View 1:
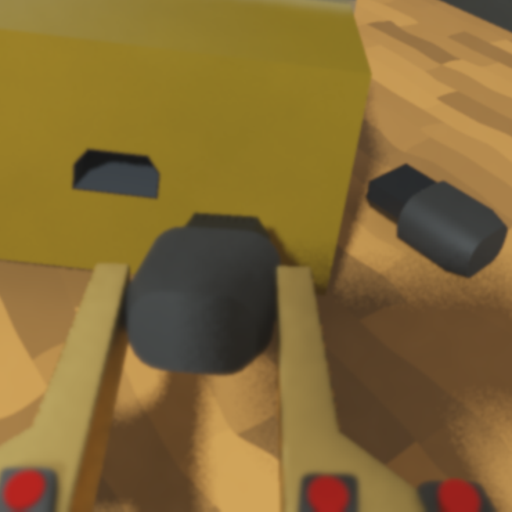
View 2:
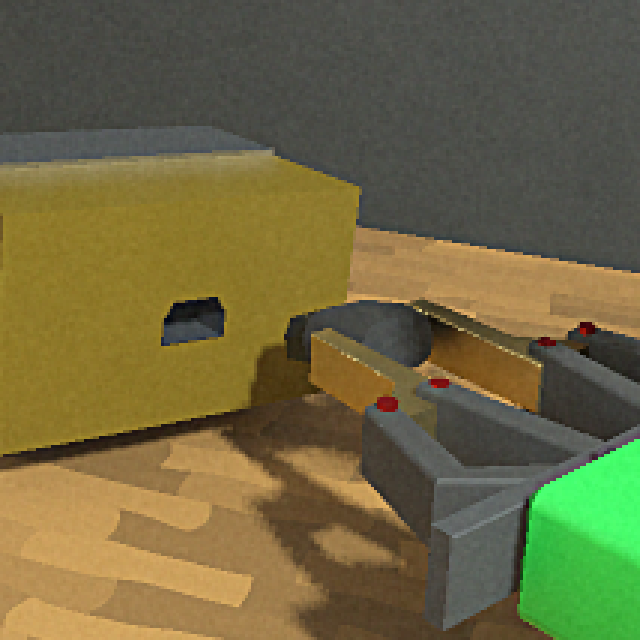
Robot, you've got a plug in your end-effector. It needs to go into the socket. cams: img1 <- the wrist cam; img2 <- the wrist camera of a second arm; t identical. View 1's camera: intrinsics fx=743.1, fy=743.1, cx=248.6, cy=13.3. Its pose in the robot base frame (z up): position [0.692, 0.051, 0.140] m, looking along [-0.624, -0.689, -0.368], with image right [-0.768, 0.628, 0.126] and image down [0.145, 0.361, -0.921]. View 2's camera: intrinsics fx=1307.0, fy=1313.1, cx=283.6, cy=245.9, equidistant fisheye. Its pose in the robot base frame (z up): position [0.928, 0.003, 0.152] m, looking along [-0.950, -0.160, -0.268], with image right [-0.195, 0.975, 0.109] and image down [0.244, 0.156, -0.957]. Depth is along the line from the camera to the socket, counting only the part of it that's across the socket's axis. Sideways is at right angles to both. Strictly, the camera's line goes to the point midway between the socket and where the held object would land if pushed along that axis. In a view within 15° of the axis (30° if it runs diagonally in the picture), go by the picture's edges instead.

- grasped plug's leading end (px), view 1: (225, 238)
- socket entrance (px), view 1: (116, 173)
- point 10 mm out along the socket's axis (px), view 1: (107, 199)
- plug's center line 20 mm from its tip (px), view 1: (209, 282)
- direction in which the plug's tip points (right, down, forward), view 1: [0.11, -0.10, 0.99]
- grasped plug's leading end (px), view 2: (314, 331)
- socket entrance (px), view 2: (194, 320)
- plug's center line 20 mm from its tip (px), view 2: (357, 337)
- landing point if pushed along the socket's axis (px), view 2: (272, 309)
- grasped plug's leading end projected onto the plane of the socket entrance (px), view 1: (229, 187)
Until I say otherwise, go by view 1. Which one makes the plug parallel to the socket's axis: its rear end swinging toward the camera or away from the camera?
away
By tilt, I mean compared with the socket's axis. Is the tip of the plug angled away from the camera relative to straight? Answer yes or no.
yes
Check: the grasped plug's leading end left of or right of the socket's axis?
right
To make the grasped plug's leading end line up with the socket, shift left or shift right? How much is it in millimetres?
26 mm left
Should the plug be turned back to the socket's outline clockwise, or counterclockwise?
clockwise
